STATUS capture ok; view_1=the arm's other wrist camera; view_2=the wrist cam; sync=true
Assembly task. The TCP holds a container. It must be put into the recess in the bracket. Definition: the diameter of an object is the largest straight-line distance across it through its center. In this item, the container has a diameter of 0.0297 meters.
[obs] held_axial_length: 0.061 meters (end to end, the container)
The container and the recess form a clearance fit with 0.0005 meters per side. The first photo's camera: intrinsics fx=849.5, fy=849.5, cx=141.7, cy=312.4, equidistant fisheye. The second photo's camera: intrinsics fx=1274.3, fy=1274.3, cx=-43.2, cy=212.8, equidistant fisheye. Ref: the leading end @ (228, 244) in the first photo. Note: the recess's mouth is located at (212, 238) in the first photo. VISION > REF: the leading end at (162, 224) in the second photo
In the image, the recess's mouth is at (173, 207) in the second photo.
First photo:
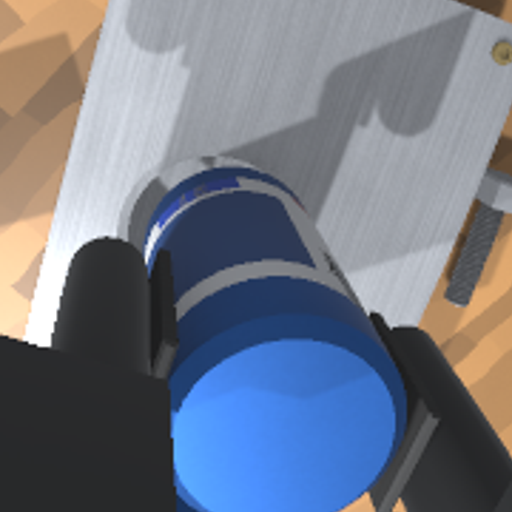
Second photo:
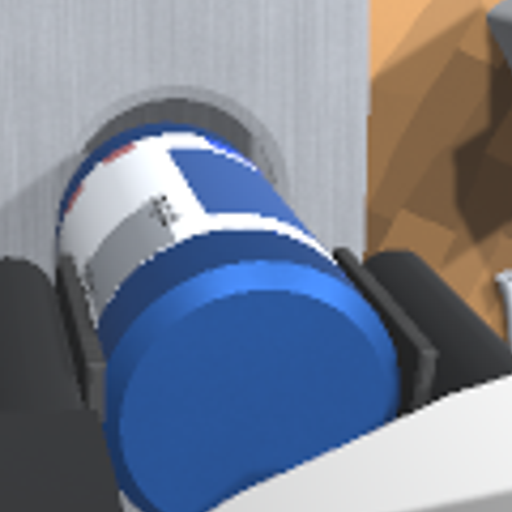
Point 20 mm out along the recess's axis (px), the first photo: (218, 287)
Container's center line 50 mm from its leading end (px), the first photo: (271, 390)
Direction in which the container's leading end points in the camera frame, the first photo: [-0.02, -0.43, 0.90]
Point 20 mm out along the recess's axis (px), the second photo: (201, 245)
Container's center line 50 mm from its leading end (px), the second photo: (233, 370)
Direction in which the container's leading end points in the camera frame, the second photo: [0.01, -0.29, 0.96]
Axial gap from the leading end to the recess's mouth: 4.0 mm
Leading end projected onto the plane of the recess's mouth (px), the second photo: (157, 217)
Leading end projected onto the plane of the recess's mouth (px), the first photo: (226, 235)
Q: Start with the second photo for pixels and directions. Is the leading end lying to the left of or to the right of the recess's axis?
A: Left
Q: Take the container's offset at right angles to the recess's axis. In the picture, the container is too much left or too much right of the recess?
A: Too much left
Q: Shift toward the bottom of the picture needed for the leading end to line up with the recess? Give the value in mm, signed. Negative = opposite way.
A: -1.4
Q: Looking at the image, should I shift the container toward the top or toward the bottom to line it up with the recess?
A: Shift it toward the top of the image.
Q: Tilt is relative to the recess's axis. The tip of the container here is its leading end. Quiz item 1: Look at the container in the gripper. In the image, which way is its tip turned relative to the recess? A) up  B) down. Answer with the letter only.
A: A
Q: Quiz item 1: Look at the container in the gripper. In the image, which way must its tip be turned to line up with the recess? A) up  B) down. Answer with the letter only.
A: B
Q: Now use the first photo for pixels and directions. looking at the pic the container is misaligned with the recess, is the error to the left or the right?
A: to the right
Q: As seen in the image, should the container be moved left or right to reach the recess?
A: Left
